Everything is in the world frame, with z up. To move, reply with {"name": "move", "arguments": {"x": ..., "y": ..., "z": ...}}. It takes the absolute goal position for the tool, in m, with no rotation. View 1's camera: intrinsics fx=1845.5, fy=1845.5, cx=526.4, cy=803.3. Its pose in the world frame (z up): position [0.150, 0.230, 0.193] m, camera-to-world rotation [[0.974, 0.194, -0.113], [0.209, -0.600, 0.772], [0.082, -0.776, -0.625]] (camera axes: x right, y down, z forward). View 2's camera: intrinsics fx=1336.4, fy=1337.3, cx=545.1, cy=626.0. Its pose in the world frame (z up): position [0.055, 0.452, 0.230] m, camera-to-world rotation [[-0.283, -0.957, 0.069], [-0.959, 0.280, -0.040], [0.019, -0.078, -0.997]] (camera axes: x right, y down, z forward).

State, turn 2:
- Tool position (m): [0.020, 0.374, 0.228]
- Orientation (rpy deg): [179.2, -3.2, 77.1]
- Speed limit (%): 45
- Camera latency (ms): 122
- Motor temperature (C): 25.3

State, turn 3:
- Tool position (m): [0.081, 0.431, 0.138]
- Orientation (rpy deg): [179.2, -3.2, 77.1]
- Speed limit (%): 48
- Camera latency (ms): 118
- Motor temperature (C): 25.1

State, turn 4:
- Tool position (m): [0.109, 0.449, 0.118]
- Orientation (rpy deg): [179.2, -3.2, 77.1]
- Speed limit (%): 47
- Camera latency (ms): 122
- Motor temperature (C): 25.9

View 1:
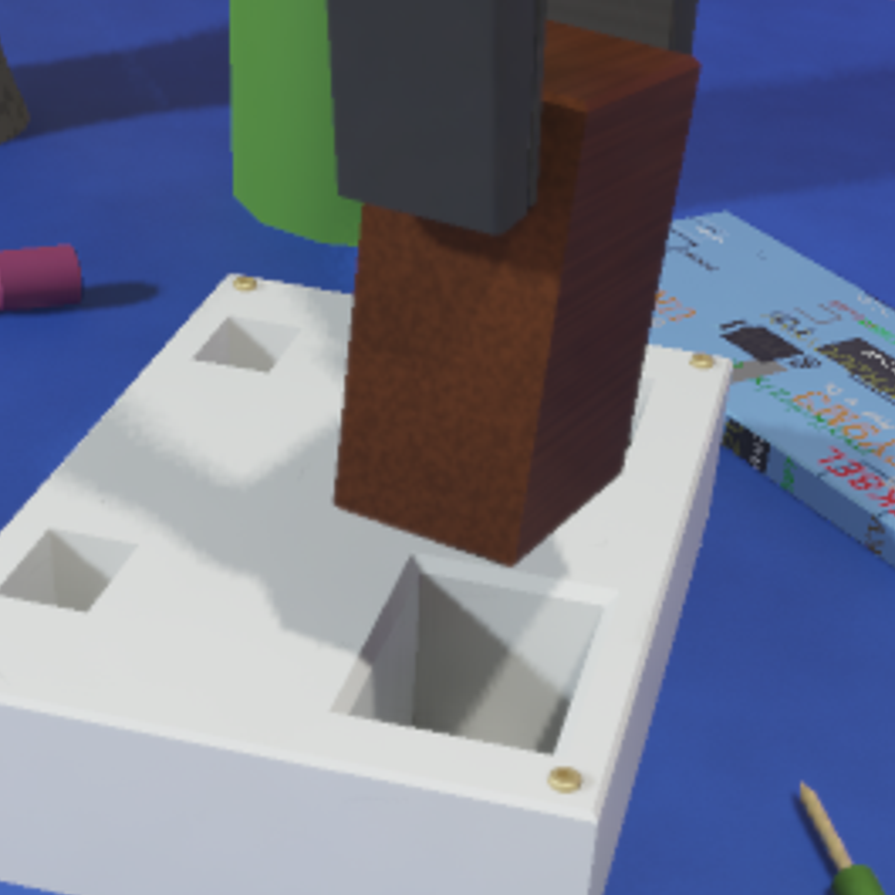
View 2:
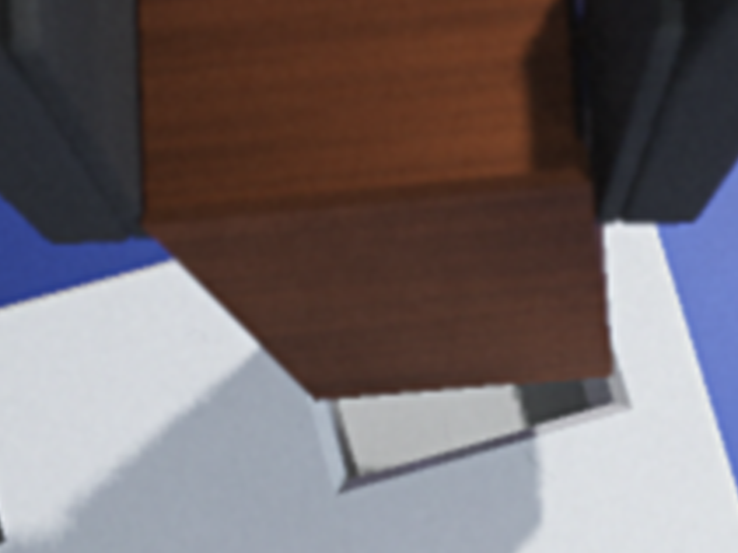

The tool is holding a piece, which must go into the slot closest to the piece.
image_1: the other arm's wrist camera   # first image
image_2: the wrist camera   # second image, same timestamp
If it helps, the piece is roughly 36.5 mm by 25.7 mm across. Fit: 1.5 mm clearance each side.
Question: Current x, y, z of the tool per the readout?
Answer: [0.109, 0.449, 0.118]
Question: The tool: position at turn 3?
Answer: [0.081, 0.431, 0.138]
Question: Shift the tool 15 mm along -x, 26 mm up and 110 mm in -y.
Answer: {"name": "move", "arguments": {"x": 0.094, "y": 0.339, "z": 0.144}}
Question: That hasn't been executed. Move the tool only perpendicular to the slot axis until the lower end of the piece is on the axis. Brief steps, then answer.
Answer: Now at [0.109, 0.449, 0.118]
Move by [0.001, 0.002, 0.000]
x: 0.109 + 0.001 = 0.110
y: 0.449 + 0.002 = 0.451
z: 0.118 + 0.000 = 0.118
Answer: {"name": "move", "arguments": {"x": 0.110, "y": 0.451, "z": 0.118}}
